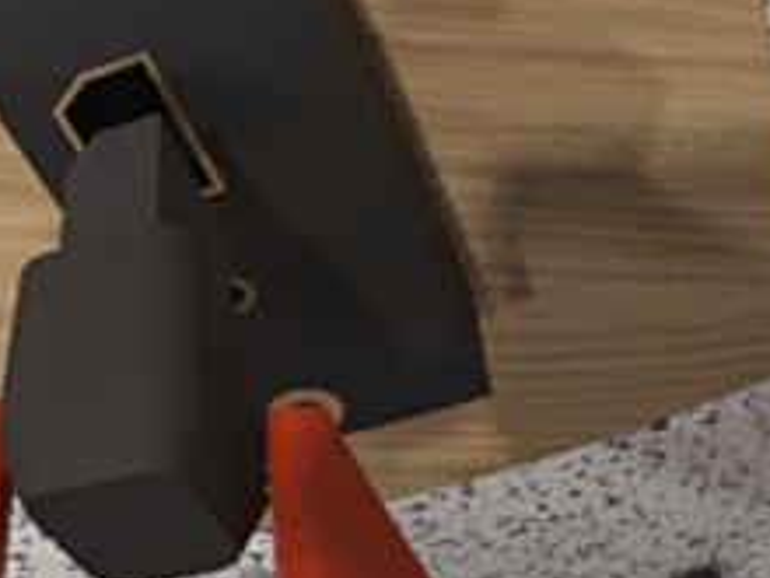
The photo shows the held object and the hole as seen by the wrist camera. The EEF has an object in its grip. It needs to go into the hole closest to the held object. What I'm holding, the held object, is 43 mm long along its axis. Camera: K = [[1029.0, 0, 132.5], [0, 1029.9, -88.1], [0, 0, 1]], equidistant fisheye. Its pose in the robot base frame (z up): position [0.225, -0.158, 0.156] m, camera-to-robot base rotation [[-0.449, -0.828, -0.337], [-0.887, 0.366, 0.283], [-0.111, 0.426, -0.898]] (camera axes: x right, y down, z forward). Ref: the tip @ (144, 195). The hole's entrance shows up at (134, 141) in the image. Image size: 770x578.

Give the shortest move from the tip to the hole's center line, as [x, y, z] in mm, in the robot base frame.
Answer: [0.6, 2.3, 0.0]
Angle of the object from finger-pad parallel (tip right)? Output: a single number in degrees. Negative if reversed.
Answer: 0
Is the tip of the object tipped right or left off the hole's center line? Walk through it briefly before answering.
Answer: Tip at (144, 195)
30 mm back along its center line: (138, 410)
If it were straight, that would be at (110, 409)
The difference has a component of 28.0 px right
At about 11.29 px/mm, that's 28.0 / 11.29 = 2.5 mm
Its tail end leans asin(2.5 / 30) = 5° that way, so its tip points left
So: left
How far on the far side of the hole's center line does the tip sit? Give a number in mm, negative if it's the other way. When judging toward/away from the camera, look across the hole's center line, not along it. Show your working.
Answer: Tip at (144, 195), hole at (134, 141)
Gap along the axis ≈ 10.3 mm
Pushed straight in, it lands at (153, 139)
Its miss has a component of 5.3 px closer to the camera
Scale that way ≈ 6.55 px/mm
Offset = 5.3 / 6.55 = 0.8 mm
So: -0.8
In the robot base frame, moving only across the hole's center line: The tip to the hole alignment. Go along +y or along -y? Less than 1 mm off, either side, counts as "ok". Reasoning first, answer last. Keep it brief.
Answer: Move right ≈ -2.2 mm, along [-0.56, -0.83, 0.00]
Move farther from the camera ≈ 0.8 mm, along [-0.83, 0.56, 0.00]
y: -2.2 × -0.83 + 0.8 × 0.56 = 2.3 mm
So: +y
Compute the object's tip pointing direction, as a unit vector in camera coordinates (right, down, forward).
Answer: [0.03, -0.42, 0.90]
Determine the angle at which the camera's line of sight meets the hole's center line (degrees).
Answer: 39 deg
